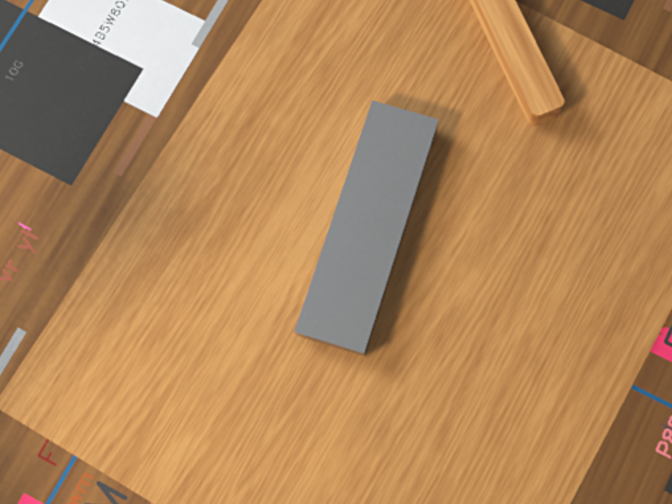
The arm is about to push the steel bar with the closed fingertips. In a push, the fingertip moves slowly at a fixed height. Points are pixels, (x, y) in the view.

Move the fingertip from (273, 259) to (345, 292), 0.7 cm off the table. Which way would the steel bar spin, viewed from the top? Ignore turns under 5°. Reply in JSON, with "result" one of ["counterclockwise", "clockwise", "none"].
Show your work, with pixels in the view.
In the view, it goes mostly right.
The center of mass is at (368, 226).
The push's line passes below the center of mass.
Pushing right, below the center of mass, turns it counterclockwise.
Answer: {"result": "counterclockwise"}
